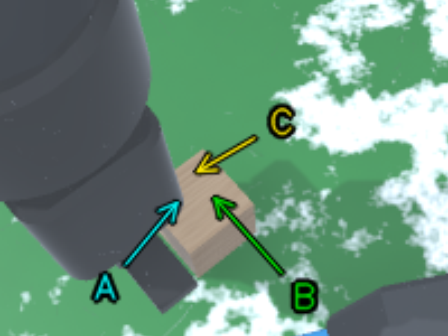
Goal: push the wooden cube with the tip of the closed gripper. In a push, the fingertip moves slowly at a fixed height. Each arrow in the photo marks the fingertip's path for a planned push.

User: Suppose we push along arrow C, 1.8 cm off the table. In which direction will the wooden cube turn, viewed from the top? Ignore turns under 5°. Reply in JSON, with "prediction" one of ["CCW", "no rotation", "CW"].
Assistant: {"prediction": "CCW"}
